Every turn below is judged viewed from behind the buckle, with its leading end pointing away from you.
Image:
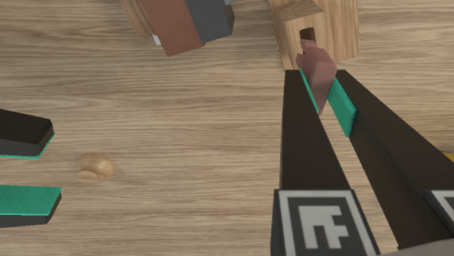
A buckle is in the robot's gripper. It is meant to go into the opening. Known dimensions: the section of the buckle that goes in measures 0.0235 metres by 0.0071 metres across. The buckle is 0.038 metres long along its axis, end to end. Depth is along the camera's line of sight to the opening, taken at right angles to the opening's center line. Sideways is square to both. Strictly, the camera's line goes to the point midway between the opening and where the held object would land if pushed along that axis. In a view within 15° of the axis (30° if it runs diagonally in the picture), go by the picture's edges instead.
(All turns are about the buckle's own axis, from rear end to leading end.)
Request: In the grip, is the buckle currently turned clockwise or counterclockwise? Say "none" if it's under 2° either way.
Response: clockwise
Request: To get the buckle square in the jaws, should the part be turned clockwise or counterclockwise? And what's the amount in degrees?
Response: 8° counterclockwise
